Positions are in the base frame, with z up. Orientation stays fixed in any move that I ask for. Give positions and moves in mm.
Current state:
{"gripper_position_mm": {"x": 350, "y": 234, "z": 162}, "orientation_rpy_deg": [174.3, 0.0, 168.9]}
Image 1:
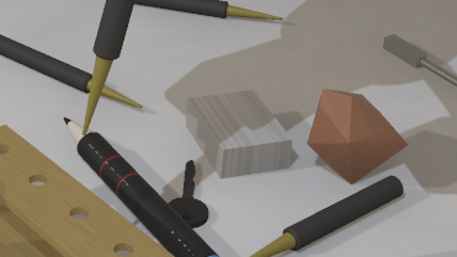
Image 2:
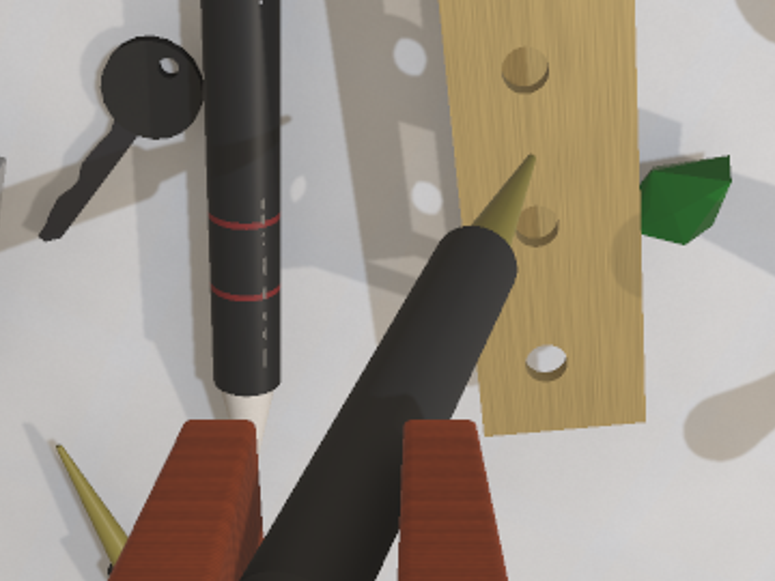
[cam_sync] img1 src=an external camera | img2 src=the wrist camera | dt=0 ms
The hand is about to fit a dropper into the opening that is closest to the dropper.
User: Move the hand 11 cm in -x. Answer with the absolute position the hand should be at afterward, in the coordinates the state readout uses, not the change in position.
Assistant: {"x": 240, "y": 234, "z": 162}
